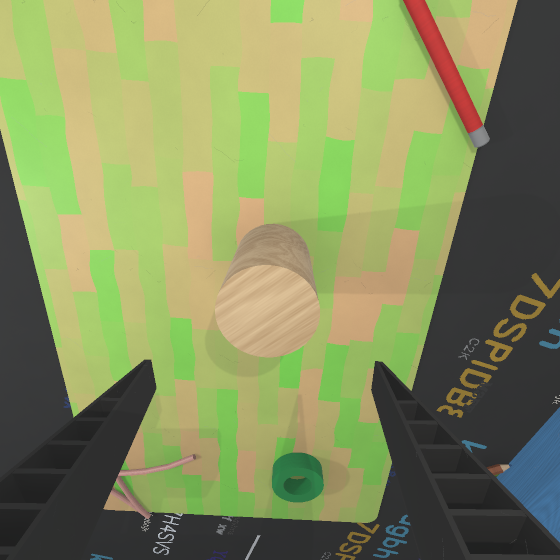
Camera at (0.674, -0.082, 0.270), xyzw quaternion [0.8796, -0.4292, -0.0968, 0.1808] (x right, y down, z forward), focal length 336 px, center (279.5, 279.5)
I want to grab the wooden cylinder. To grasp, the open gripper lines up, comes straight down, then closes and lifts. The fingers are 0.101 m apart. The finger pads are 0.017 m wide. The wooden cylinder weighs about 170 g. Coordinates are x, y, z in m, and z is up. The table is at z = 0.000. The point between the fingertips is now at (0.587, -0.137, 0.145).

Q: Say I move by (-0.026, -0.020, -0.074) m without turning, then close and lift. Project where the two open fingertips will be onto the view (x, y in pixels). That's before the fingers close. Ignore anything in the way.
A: (198, 341) and (342, 342)

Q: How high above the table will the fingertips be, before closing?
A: 0.071 m

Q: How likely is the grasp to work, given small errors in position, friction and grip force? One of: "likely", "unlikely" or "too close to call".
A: unlikely

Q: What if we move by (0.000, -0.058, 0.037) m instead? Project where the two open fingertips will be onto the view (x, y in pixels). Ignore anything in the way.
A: (246, 506) and (500, 509)

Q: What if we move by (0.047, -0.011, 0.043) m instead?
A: (209, 389) and (541, 392)

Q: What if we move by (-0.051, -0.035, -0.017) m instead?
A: (174, 440) and (348, 442)

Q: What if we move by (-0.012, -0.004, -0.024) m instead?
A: (166, 362) and (352, 363)
